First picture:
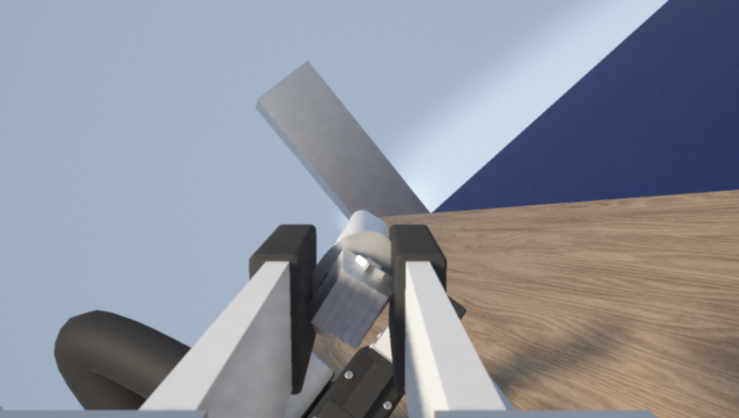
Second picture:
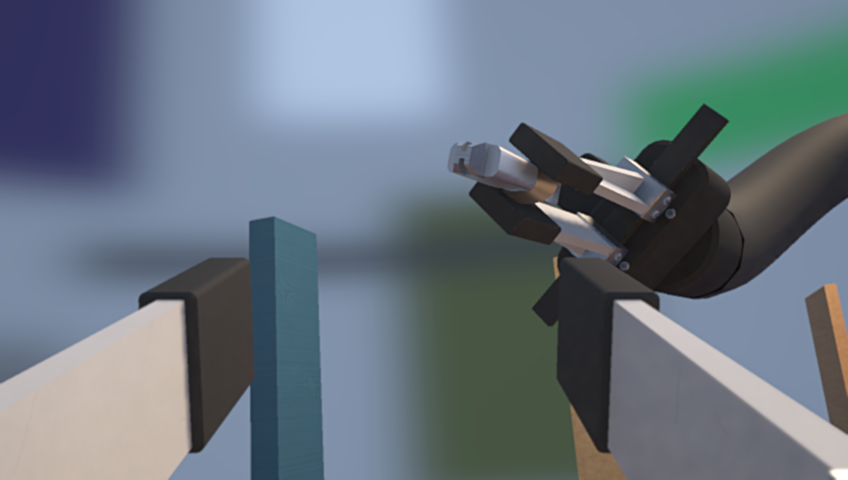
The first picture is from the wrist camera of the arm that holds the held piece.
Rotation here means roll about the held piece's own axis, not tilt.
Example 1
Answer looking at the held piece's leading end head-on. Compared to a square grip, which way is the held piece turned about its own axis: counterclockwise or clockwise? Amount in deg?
32° counterclockwise
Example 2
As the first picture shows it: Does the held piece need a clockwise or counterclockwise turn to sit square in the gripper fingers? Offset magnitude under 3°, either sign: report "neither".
counterclockwise
